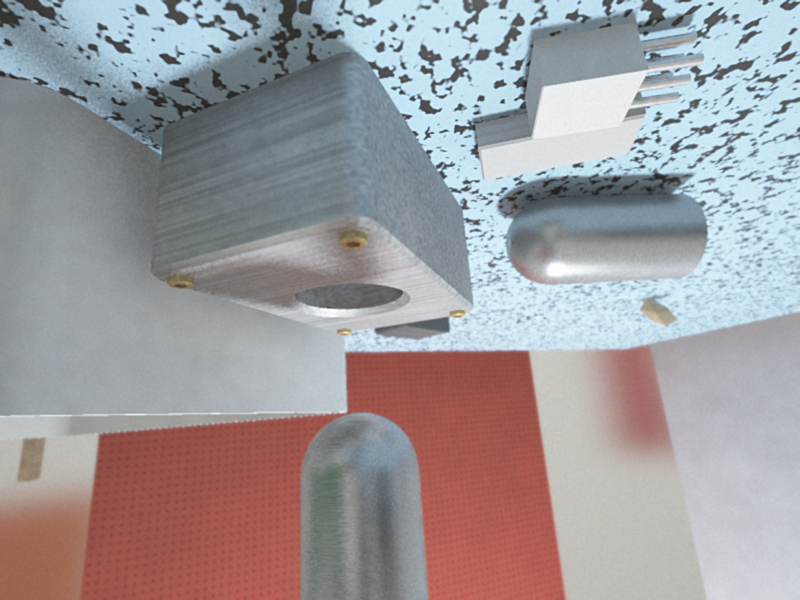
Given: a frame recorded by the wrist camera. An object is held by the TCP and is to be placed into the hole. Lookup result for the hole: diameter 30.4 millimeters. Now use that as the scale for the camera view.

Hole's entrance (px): (350, 302)
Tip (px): (358, 413)
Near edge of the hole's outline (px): (349, 286)
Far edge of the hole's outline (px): (350, 315)
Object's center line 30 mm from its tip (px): (362, 542)
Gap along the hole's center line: 31 mm
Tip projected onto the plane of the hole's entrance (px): (353, 300)
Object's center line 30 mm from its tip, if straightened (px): (363, 541)

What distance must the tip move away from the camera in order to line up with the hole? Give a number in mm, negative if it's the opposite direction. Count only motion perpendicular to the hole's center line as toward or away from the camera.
2

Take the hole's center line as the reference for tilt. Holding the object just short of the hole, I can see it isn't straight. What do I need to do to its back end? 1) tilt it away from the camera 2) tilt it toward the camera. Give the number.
1

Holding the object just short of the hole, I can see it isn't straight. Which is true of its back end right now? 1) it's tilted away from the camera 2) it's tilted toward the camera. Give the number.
2
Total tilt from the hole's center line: 3 degrees
